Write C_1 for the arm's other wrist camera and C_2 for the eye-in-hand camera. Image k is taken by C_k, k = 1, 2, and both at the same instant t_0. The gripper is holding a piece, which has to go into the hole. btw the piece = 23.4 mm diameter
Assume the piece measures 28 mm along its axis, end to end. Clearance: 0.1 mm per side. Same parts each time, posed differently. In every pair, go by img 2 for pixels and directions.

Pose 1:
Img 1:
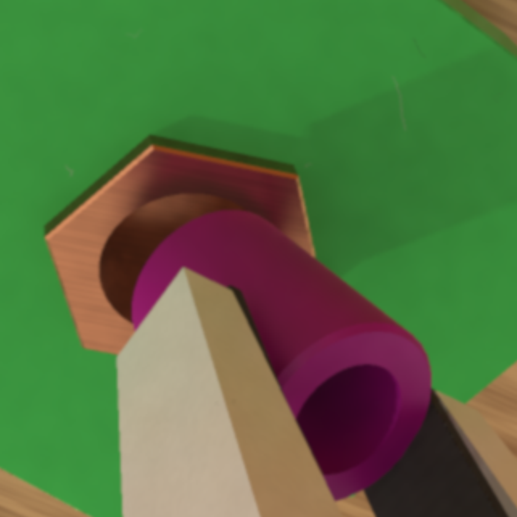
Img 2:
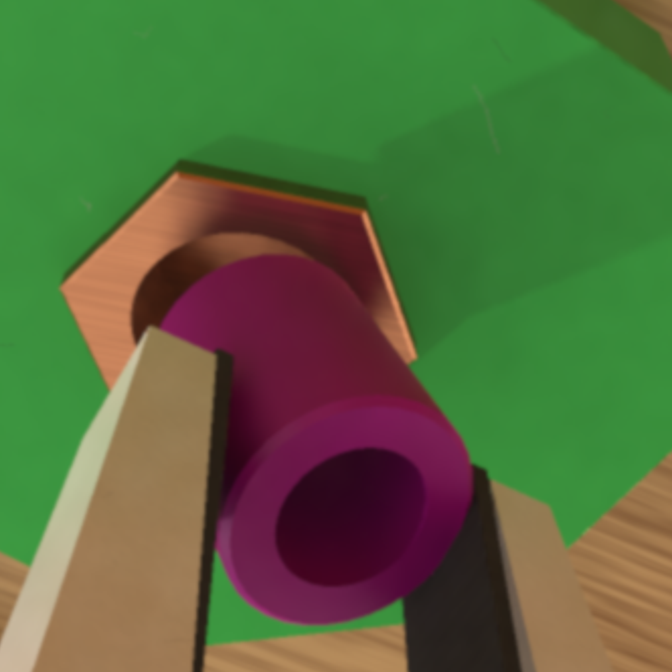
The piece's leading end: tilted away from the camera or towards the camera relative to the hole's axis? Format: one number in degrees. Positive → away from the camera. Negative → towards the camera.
9
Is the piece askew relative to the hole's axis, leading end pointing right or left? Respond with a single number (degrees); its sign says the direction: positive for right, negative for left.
-19
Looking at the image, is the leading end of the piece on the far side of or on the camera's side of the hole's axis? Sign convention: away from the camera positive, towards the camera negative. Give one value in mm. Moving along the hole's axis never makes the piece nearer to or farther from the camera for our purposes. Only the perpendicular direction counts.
-0.5
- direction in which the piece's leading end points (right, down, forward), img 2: [-0.33, -0.33, 0.88]

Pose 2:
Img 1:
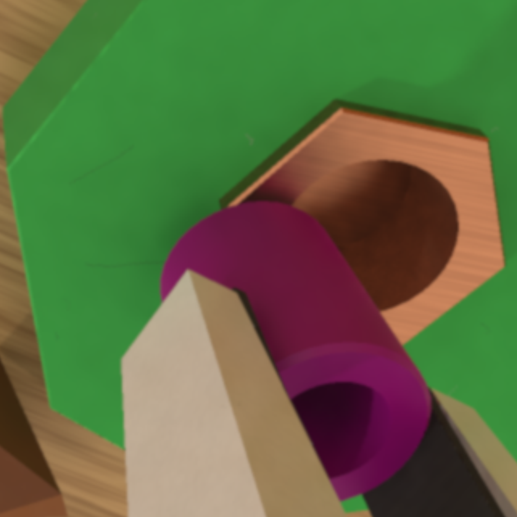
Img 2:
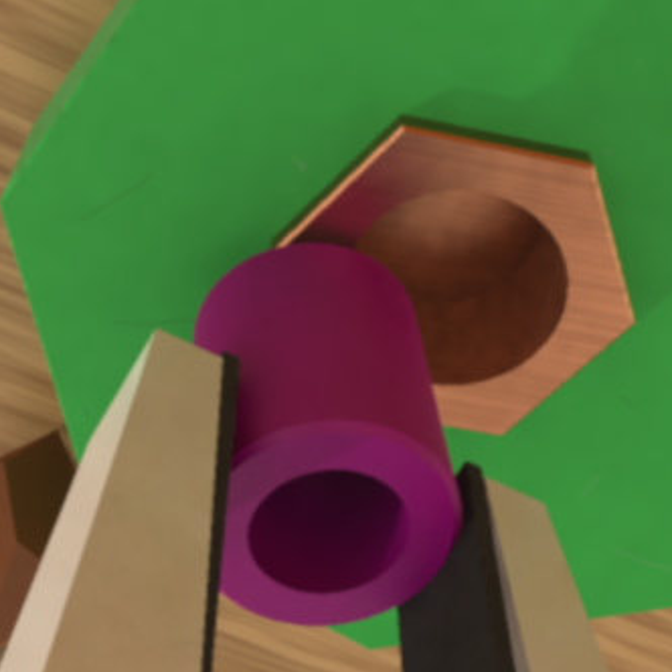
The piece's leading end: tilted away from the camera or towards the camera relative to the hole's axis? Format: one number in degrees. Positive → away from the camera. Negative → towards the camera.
-3
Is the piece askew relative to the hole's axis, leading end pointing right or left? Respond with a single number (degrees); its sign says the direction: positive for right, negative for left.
-4
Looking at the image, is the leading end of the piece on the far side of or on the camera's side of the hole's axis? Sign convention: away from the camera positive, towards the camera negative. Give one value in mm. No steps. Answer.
3.6
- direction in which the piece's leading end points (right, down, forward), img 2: [-0.09, -0.44, 0.89]

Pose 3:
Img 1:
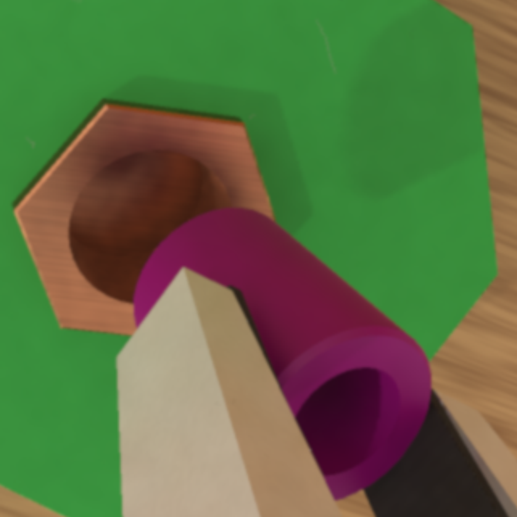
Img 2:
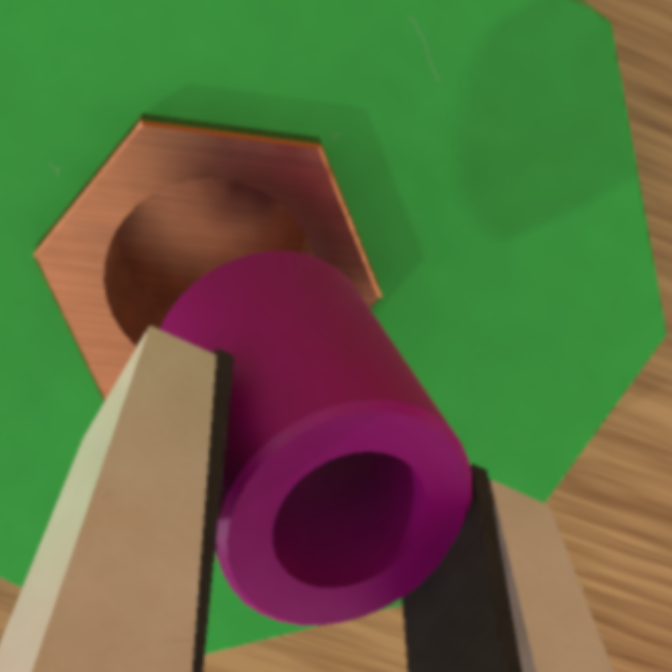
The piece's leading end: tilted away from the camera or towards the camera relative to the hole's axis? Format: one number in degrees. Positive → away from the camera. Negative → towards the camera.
-6
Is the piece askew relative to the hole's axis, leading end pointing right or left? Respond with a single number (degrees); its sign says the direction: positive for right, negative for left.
-14
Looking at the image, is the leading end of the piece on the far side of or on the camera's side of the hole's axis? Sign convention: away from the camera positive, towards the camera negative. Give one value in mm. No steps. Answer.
2.9
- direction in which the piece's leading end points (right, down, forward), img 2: [-0.32, -0.36, 0.88]

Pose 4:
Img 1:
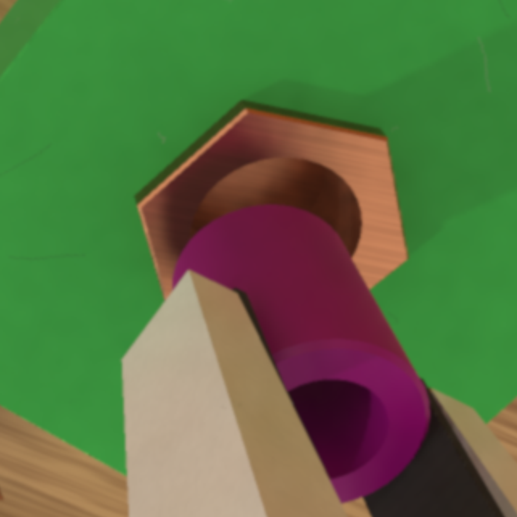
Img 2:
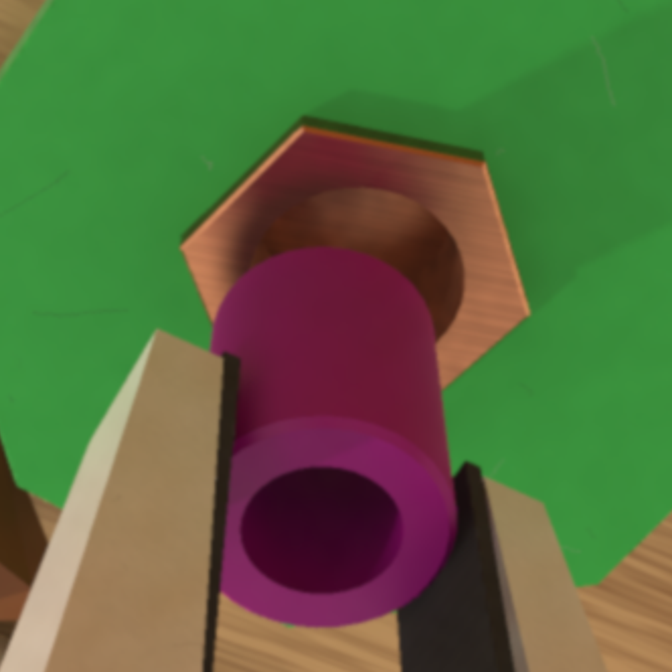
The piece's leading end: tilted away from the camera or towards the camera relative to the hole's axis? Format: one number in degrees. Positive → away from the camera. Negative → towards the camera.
0
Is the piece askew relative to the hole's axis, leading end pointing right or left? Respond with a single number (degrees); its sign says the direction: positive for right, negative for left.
0
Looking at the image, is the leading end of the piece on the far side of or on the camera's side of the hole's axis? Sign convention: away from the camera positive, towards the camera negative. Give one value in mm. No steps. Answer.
2.4
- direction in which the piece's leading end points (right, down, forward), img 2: [-0.01, -0.41, 0.91]

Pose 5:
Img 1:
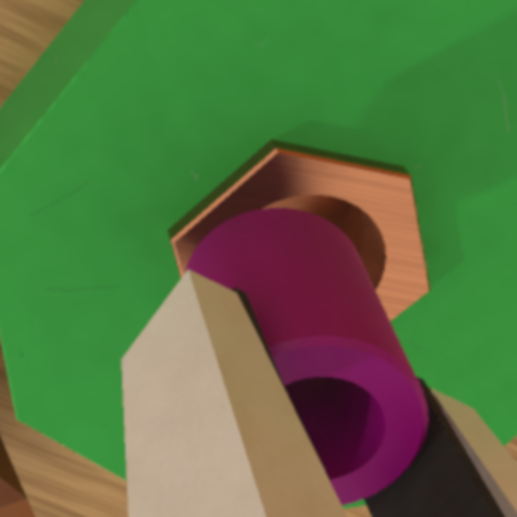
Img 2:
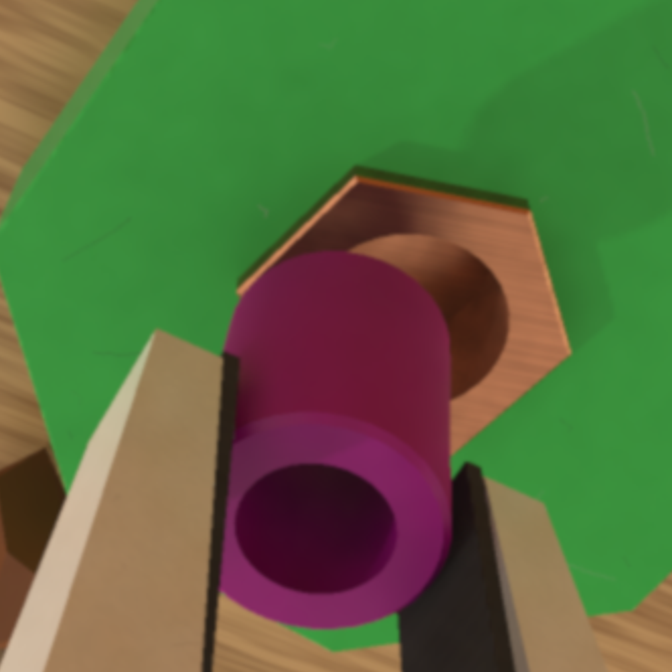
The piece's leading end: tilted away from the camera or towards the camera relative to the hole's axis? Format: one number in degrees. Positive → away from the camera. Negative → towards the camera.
1
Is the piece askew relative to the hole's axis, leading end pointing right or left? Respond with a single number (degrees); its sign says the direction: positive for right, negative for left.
5
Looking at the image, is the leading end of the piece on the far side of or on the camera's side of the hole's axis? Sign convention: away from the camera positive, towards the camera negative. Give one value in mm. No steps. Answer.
-5.1
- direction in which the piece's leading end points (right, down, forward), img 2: [0.07, -0.39, 0.92]
